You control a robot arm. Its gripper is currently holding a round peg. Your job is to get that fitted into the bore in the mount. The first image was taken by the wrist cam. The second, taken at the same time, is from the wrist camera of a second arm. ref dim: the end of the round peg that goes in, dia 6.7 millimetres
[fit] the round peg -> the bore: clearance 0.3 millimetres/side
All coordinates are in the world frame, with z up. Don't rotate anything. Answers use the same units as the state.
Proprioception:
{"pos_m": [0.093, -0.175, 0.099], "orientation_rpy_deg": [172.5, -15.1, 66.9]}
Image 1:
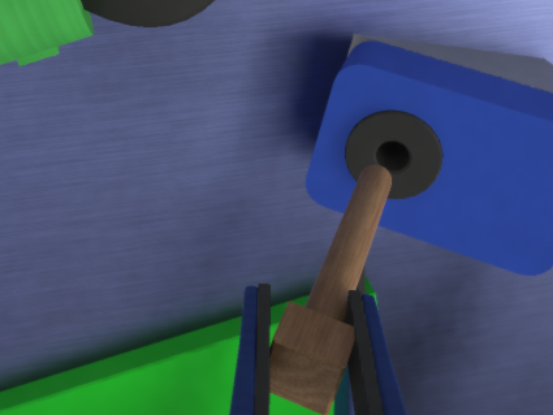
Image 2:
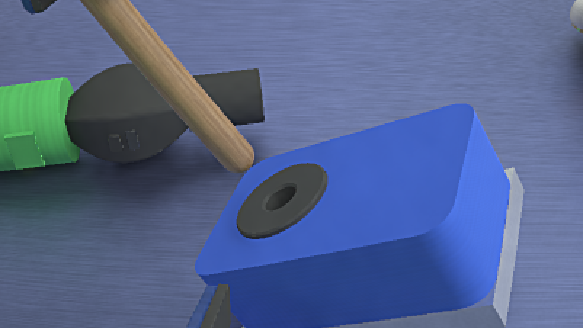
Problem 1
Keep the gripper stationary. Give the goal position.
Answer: [0.093, -0.175, 0.099]

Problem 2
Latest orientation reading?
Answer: [172.5, -15.1, 66.9]
